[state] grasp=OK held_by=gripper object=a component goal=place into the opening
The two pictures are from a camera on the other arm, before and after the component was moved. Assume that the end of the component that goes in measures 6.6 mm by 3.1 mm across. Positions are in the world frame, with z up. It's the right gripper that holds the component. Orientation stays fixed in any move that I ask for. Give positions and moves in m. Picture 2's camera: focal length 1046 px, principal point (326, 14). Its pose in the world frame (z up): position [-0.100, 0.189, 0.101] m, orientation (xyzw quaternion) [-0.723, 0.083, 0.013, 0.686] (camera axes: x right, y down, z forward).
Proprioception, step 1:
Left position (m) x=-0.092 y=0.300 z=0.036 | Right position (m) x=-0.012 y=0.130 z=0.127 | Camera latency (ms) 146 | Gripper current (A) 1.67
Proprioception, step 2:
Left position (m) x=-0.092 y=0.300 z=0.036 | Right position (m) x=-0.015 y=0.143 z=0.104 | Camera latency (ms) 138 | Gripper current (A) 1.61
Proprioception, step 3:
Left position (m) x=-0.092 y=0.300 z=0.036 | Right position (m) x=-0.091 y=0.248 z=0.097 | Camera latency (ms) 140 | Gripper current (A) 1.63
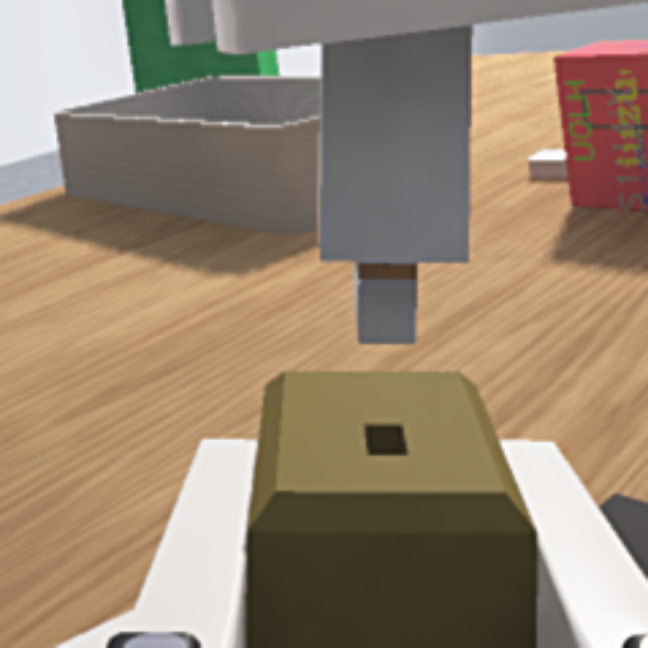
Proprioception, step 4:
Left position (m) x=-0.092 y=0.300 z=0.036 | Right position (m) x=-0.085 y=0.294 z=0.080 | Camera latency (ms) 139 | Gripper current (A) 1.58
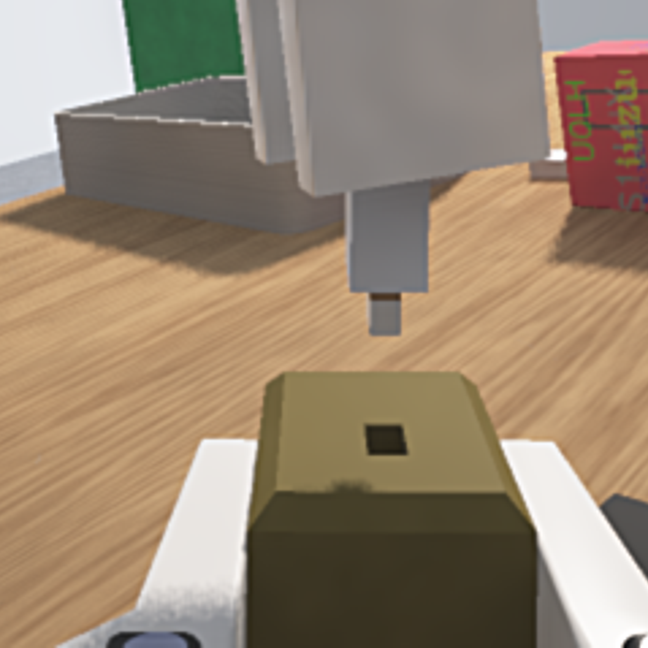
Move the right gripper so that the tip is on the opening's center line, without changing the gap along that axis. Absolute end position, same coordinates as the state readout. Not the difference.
x=-0.085 y=0.294 z=0.080
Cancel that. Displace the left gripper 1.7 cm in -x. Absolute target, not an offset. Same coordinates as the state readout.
x=-0.109 y=0.300 z=0.036
